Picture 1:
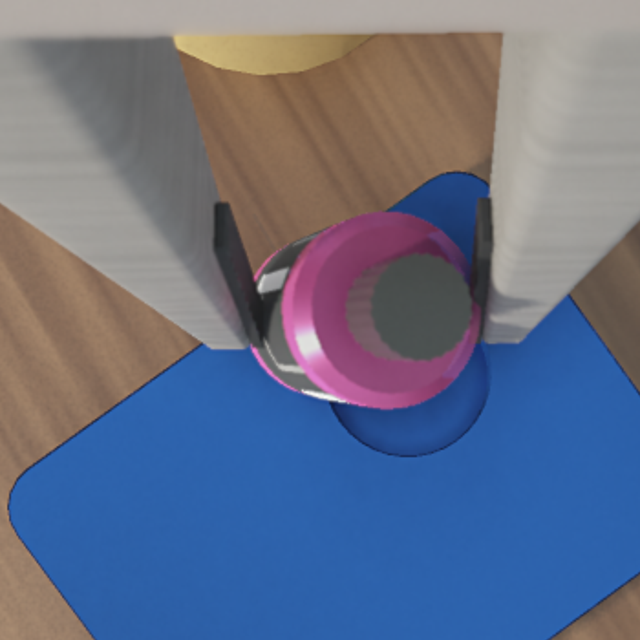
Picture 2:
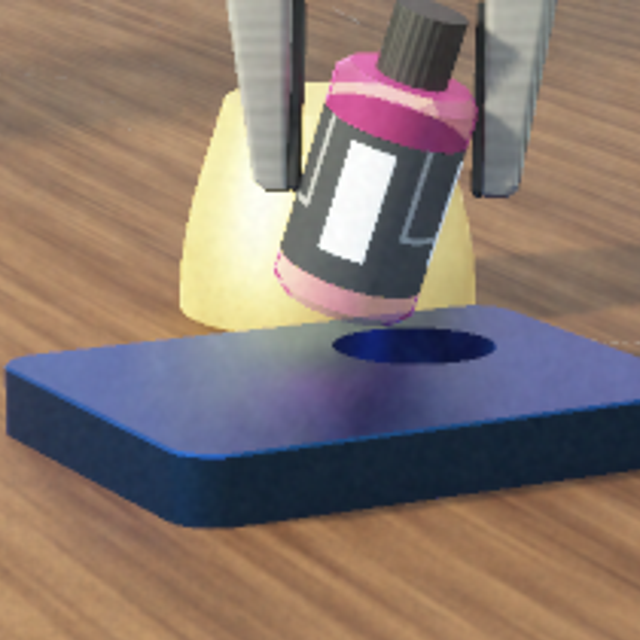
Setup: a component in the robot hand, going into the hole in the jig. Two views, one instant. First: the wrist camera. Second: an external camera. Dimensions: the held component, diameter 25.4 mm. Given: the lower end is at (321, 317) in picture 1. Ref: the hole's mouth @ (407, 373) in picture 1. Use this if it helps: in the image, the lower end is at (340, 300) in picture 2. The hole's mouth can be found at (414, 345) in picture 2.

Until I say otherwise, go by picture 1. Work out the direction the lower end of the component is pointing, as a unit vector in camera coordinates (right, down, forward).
[-0.33, -0.08, 0.94]
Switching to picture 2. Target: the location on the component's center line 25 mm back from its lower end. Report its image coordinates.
(382, 166)
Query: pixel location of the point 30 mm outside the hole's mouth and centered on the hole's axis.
(416, 170)
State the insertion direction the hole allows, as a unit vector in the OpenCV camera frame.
[-0.01, 0.95, 0.33]
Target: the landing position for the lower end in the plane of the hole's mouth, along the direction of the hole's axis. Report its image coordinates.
(339, 331)
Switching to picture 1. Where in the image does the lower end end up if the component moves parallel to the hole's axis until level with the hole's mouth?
(324, 320)
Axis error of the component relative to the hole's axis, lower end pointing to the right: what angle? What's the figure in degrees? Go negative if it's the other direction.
-17
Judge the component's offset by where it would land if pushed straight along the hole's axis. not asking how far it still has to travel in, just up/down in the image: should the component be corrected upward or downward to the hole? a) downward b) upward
a
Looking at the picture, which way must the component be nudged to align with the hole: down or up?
Down
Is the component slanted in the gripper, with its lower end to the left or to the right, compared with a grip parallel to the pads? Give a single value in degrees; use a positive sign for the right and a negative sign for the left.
-17
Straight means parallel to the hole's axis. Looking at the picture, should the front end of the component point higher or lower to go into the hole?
lower
